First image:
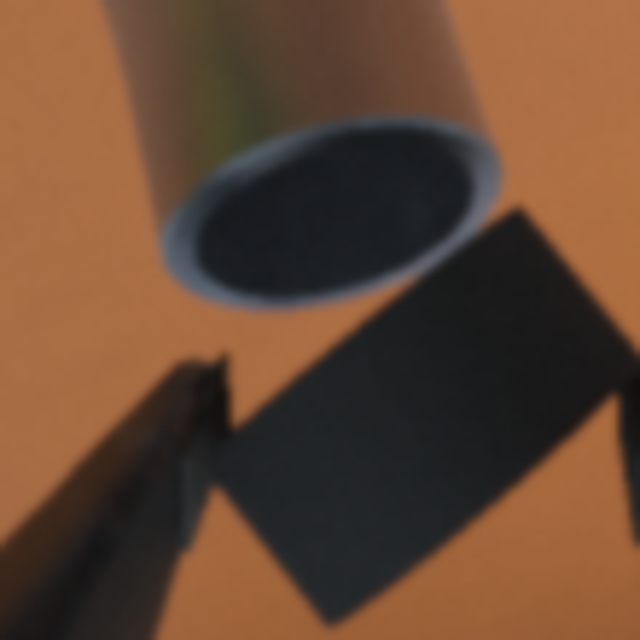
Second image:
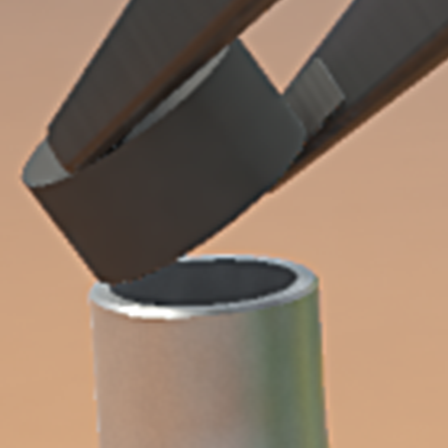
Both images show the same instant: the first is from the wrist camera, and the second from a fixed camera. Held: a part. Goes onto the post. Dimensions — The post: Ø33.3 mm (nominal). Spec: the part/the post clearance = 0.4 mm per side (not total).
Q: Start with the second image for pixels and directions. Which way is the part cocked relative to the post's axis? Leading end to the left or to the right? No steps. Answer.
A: right
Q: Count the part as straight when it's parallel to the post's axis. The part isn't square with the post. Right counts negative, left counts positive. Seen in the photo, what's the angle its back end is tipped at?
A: 32°
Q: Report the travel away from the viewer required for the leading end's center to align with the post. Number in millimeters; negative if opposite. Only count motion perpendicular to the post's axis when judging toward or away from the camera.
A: 0
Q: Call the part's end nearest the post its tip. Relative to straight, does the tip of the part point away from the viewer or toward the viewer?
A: away
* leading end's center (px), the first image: [363, 331]
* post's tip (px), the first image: [338, 224]
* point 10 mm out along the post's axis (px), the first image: [363, 315]
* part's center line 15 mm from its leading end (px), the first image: [466, 460]
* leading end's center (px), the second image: [200, 203]
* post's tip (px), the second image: [203, 282]
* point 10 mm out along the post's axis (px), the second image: [199, 214]
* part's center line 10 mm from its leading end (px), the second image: [160, 149]
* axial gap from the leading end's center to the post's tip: 12 mm
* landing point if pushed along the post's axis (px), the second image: [205, 281]
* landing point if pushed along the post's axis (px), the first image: [334, 224]
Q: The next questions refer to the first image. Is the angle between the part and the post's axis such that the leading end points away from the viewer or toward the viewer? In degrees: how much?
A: toward, 23 deg
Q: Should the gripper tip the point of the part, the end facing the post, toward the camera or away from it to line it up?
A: Away from it
